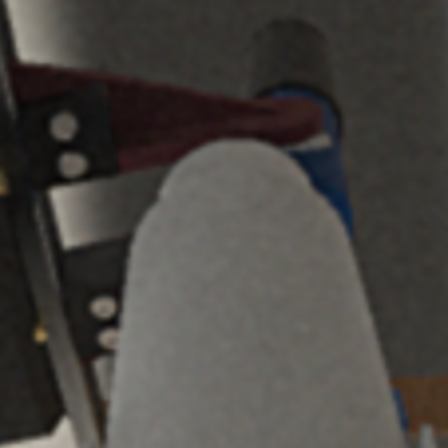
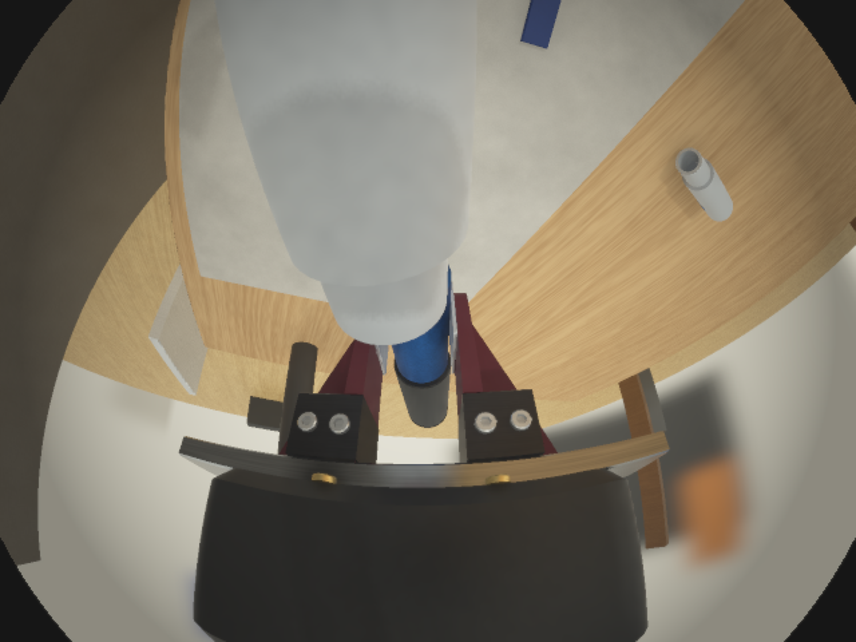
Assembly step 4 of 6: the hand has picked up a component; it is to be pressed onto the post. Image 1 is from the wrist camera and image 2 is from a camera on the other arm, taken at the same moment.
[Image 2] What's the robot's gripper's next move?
Swing the component's tail end 4 degrees towards the camera, pivoting on its leading end. Shift the component 7 mm right and 10 mm away from the camera. Then push it straight on.
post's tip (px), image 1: (296, 228)
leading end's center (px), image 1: (236, 210)
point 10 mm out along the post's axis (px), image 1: (297, 253)
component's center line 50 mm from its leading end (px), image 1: (247, 366)
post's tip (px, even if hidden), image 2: (412, 270)
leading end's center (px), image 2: (389, 297)
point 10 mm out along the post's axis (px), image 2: (409, 242)
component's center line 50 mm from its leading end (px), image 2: (355, 80)
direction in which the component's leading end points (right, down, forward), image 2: [0.03, 0.62, 0.79]
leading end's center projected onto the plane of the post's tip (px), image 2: (390, 301)
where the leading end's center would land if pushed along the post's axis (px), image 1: (236, 207)
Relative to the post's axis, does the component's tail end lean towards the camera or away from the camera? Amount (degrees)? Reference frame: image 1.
0 degrees
